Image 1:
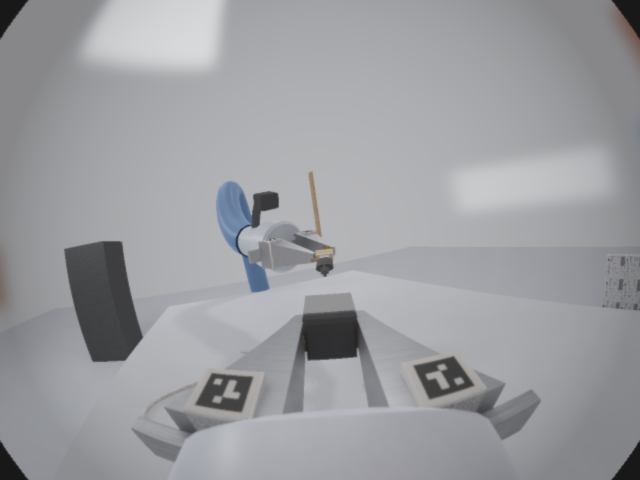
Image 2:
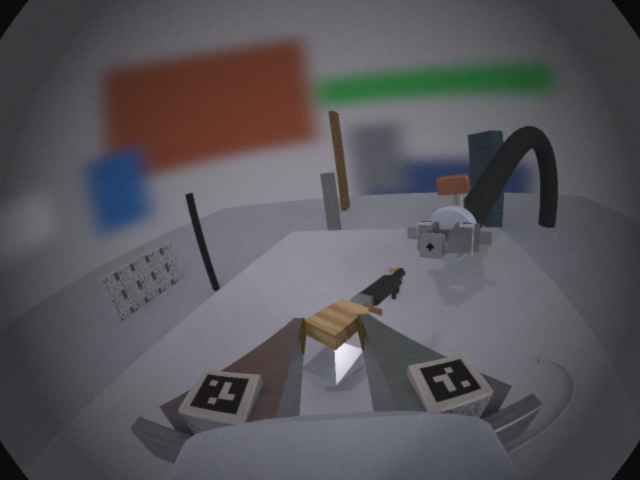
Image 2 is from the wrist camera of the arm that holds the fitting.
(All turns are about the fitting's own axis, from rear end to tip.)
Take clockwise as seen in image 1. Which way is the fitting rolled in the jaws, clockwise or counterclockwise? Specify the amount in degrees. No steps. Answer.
Clockwise, 2 deg
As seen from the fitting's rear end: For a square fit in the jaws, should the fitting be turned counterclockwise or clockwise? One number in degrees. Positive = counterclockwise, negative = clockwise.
-2
